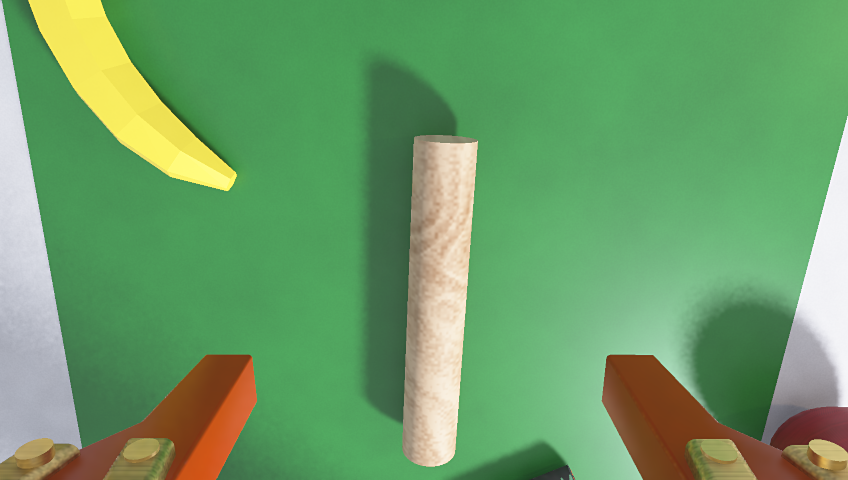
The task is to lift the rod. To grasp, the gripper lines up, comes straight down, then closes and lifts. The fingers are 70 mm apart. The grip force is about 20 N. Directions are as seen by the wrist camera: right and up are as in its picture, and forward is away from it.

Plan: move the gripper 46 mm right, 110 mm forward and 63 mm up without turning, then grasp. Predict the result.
A finger hits the rod on the way in.

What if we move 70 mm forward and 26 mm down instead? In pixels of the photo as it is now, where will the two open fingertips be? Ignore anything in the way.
[320, 404] and [533, 404]

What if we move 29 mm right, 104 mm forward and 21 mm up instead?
[410, 257] and [588, 257]

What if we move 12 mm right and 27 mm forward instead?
[336, 351] and [615, 351]

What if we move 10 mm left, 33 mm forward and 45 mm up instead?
[254, 176] and [523, 176]

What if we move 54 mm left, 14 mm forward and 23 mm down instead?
[32, 464] and [341, 465]

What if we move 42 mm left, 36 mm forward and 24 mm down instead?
[138, 433] and [400, 434]
